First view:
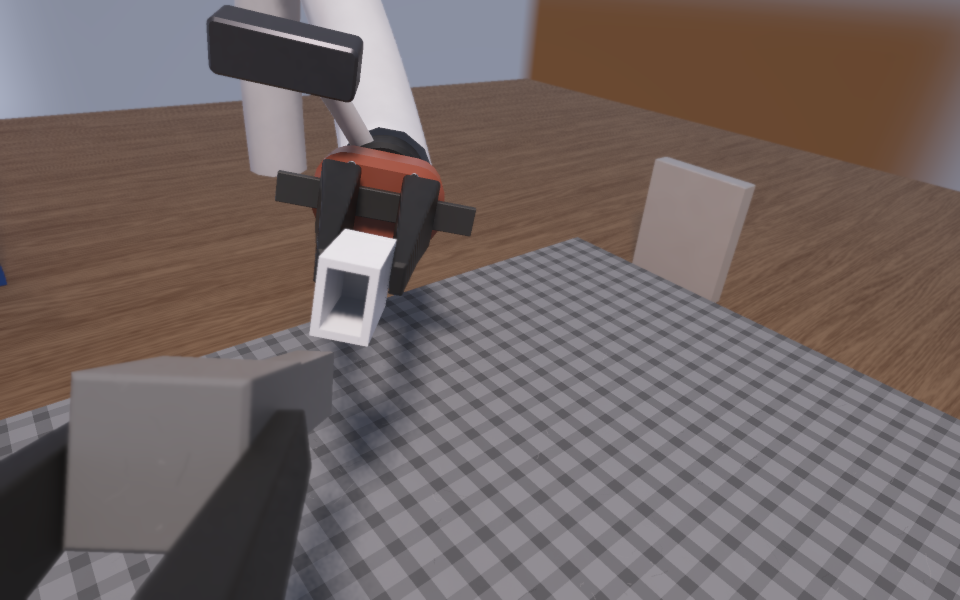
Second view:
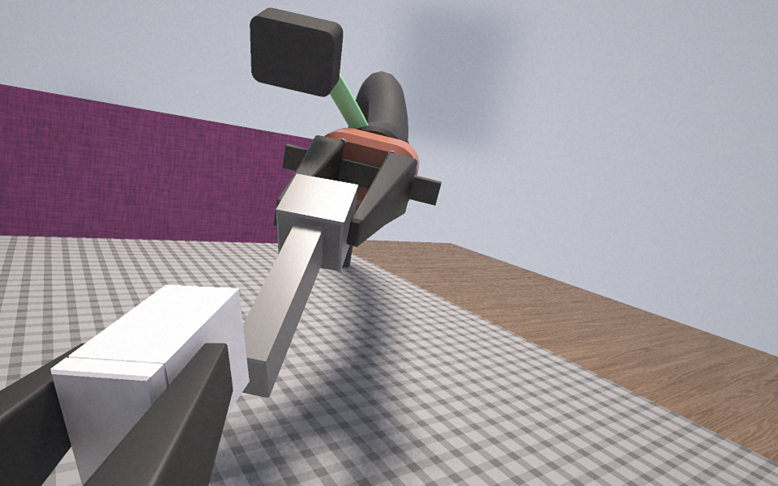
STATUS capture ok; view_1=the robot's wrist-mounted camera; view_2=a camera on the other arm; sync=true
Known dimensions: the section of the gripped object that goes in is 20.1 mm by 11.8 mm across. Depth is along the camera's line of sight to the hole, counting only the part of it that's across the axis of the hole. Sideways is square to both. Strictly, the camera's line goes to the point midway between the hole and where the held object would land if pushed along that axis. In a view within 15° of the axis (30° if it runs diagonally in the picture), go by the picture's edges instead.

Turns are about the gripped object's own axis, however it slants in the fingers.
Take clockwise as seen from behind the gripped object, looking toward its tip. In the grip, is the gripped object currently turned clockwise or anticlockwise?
clockwise
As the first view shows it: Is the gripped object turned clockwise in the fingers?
yes
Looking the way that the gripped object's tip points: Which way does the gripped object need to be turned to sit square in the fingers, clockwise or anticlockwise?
anticlockwise
